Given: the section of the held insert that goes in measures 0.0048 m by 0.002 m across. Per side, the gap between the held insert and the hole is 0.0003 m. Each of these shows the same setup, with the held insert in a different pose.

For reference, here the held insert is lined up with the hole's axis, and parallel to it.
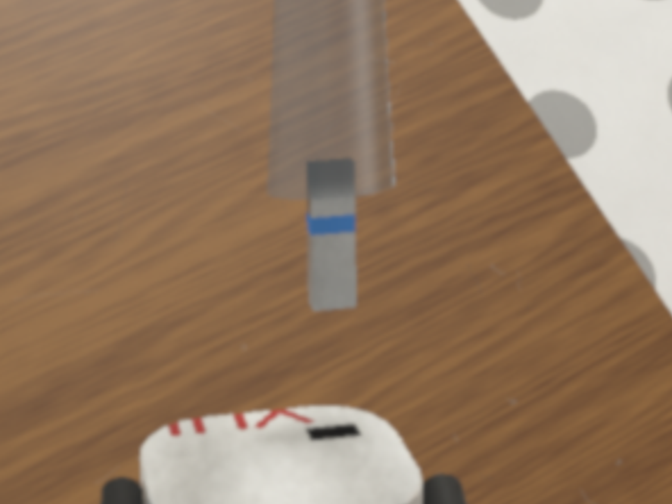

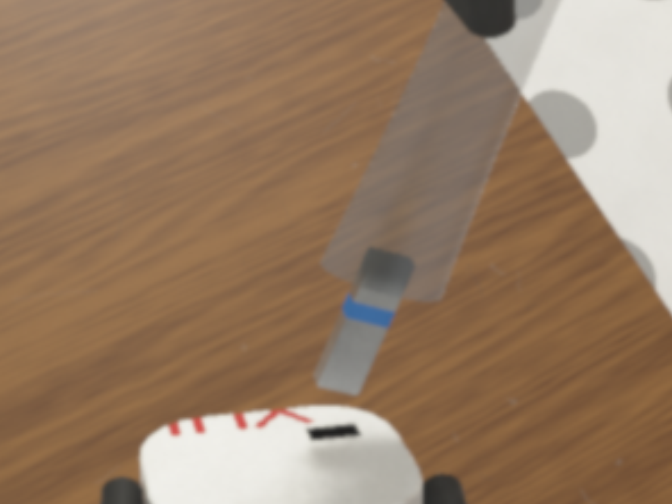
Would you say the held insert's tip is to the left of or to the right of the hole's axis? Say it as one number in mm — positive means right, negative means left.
0.3
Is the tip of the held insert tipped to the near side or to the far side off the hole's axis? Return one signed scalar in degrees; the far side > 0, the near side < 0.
2.1
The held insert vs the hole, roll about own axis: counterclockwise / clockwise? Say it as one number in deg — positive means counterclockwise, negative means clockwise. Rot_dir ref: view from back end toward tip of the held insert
0.6
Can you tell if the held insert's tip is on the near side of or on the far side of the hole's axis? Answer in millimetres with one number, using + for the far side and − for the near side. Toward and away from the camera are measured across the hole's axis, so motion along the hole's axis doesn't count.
-3.6
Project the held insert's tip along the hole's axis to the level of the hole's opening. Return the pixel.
(335, 448)

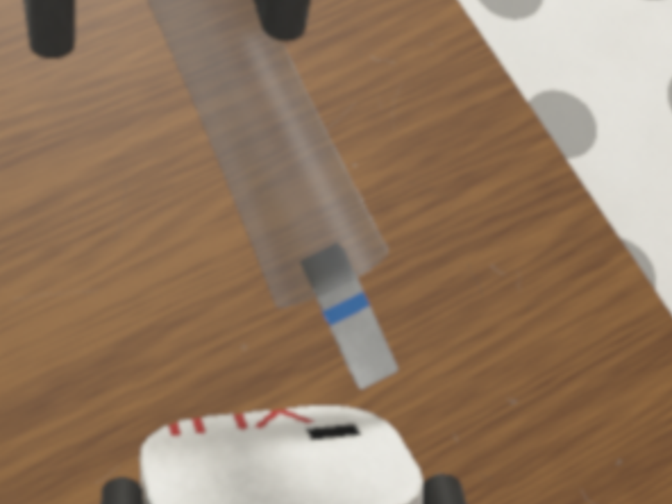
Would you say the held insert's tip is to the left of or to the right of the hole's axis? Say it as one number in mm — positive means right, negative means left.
4.9
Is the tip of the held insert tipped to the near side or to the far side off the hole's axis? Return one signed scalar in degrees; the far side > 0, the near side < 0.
5.2
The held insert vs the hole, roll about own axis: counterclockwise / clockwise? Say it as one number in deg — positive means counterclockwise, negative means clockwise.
2.3
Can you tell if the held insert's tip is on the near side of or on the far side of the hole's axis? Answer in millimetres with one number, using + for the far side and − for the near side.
3.0
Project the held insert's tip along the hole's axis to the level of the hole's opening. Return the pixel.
(376, 420)

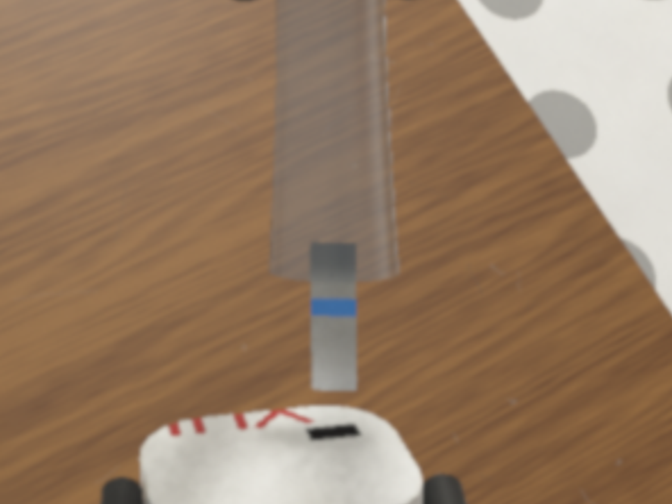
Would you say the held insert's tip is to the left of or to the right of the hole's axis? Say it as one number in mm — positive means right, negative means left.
0.2
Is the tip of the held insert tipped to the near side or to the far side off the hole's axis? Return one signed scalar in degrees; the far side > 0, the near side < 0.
-1.5
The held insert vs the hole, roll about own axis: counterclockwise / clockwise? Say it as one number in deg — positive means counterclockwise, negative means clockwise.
-16.6
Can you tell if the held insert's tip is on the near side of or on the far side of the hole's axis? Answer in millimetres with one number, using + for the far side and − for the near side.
-1.1
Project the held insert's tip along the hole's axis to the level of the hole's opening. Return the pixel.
(335, 437)

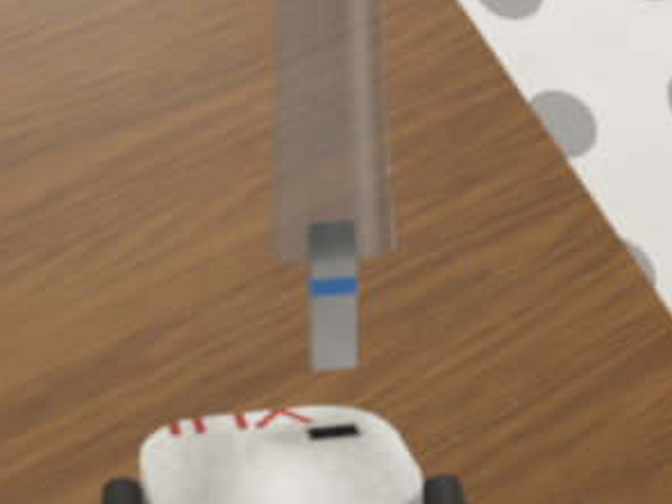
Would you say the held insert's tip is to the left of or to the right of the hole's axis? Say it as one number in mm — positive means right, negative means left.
0.1
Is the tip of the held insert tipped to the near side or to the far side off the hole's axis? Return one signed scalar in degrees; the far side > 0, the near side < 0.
-0.1
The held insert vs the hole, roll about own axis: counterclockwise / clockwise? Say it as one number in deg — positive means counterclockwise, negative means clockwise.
0.0
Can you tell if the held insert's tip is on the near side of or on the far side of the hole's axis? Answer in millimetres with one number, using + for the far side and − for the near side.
0.0
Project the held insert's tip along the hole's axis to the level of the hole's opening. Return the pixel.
(333, 432)

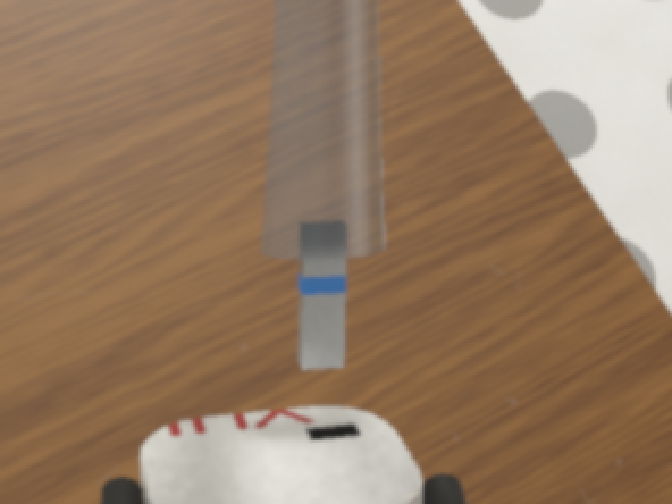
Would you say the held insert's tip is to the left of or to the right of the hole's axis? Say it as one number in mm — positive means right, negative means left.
-1.3
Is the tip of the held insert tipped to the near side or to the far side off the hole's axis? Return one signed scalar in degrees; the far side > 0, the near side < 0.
-3.3
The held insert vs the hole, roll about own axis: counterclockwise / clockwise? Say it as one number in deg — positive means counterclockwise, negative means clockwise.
0.0
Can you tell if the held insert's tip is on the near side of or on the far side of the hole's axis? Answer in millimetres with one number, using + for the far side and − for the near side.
1.0
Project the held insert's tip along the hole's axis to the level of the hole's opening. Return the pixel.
(321, 427)

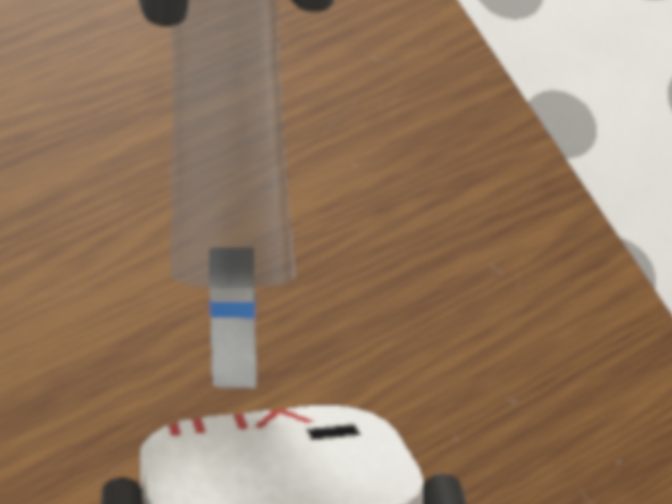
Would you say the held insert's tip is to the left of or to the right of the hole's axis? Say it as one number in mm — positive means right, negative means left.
-10.9
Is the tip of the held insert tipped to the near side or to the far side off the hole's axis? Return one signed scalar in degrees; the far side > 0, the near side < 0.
3.2
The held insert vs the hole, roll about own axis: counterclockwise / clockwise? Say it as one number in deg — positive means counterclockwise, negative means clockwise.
-15.4
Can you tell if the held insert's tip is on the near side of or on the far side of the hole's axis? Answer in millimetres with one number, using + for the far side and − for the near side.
2.7
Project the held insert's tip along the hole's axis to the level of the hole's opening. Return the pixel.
(236, 420)

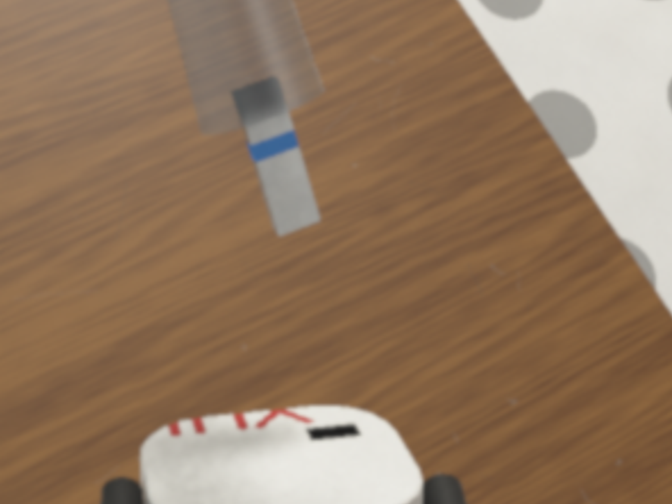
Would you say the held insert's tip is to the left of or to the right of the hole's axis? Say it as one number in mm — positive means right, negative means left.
-3.6
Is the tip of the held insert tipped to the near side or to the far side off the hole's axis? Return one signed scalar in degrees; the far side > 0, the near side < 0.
3.4
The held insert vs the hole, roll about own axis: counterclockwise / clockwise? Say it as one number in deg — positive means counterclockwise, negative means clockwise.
4.8
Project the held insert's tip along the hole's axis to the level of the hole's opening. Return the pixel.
(300, 433)
